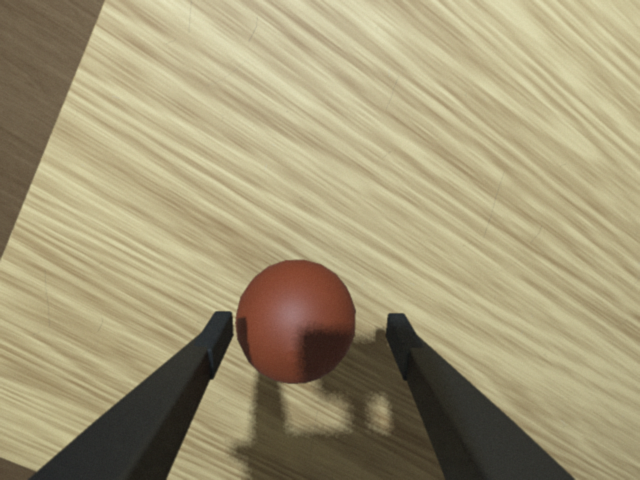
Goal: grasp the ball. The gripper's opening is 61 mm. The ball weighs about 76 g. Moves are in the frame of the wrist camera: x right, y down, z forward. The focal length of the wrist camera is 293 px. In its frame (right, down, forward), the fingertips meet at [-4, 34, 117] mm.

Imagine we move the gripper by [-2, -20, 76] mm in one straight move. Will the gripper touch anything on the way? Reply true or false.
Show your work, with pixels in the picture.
Path of the gripper's tip: [310, 324] to [311, 260]
Height above the table: 66 mm to -13 mm
After 19 mm, a finger hits the ball at [244, 312].
Answer: true
